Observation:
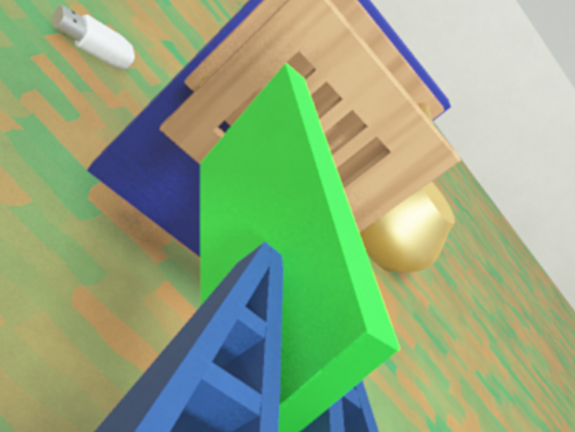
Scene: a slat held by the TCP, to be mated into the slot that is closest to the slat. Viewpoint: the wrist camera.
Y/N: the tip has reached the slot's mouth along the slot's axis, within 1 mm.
no
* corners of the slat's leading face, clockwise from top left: (285, 62), (304, 78), (219, 174), (200, 162)
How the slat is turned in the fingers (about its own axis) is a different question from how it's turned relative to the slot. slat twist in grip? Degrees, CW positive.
-5°
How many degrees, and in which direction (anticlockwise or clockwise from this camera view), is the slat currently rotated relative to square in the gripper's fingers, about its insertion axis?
5°, anticlockwise
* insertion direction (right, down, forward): [-0.01, -0.63, 0.77]
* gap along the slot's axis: 20.2 mm
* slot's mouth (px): (263, 101)
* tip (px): (250, 121)
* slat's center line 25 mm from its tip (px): (258, 172)
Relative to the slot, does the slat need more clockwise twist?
Yes.
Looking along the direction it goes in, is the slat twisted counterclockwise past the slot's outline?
Yes.
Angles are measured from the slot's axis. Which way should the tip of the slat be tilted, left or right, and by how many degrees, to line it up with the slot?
Right, 10 degrees
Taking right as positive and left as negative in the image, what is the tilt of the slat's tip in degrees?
-10°
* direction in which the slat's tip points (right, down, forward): [-0.19, -0.63, 0.76]
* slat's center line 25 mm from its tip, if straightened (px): (237, 172)
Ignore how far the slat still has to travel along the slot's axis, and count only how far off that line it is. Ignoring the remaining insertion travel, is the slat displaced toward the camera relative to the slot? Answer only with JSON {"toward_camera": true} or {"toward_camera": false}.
{"toward_camera": true}
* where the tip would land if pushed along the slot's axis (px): (259, 89)
